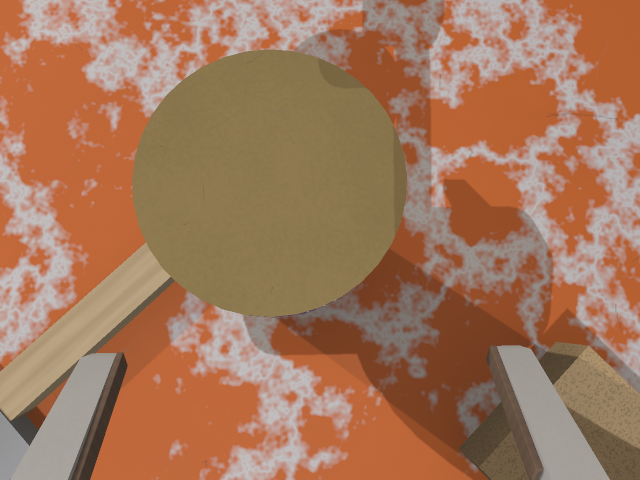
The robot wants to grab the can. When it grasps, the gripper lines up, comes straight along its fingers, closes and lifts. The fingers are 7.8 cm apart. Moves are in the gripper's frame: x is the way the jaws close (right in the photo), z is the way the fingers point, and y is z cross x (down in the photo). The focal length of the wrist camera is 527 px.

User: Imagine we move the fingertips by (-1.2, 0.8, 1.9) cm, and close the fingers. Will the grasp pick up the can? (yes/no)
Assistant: no

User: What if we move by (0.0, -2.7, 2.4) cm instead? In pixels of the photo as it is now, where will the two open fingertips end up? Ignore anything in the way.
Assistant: (128, 190) and (480, 187)

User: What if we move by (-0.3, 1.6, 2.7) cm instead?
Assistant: (152, 319) and (436, 314)
